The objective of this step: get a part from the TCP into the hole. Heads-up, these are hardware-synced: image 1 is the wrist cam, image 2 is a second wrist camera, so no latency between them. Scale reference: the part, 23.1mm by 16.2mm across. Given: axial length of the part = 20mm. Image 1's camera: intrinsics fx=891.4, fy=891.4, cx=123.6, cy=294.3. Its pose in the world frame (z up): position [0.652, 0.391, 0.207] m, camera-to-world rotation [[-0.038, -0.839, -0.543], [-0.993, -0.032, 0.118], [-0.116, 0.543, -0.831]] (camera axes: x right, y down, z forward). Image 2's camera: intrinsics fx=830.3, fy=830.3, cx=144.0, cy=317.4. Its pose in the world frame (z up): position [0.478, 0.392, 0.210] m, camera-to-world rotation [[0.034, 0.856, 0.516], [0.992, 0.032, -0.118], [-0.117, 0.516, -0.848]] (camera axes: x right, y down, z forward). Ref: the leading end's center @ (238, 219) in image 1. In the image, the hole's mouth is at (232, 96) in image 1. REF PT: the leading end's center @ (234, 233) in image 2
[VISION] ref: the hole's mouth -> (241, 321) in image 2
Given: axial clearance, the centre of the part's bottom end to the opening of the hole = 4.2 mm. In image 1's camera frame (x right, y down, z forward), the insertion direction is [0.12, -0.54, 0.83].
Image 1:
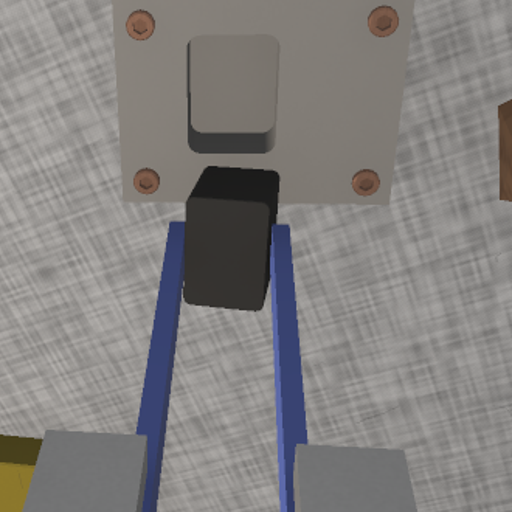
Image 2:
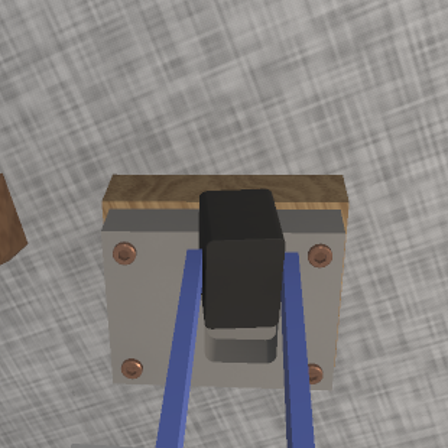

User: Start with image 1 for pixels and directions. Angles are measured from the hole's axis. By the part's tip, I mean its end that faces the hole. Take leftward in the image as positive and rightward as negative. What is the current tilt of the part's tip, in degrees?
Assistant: -7°
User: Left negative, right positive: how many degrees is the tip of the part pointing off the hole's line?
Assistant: 7°
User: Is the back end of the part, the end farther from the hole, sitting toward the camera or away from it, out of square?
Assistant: Toward the camera
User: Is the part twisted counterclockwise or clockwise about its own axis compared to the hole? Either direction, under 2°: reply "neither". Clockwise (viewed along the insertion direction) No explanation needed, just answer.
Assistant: neither
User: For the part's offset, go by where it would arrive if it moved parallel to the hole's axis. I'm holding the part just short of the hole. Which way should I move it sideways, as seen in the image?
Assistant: Left.
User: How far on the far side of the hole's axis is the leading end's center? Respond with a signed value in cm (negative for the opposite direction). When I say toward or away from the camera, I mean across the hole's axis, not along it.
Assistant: 2.60
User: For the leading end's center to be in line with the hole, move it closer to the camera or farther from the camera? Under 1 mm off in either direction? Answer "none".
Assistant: Closer
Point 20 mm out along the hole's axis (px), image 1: (230, 135)
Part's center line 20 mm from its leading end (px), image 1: (225, 255)
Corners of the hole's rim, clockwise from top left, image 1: (186, 35), (280, 34), (275, 153), (187, 153)
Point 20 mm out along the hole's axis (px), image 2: (239, 366)
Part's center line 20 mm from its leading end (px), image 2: (243, 285)
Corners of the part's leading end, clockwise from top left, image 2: (199, 190), (272, 188), (266, 273), (198, 275)
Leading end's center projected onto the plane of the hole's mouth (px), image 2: (234, 225)
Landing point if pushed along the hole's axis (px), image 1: (238, 210)
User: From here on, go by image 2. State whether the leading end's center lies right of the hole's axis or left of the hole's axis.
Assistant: Left
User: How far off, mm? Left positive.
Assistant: 2.6 mm
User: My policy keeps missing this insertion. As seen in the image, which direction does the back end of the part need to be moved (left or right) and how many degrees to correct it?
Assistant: Left, 7 degrees
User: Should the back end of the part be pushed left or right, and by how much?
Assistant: Left, 7°
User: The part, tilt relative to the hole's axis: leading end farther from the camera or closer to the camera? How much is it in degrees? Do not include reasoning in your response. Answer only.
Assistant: Closer, 7°
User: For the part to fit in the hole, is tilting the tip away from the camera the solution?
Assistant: Yes
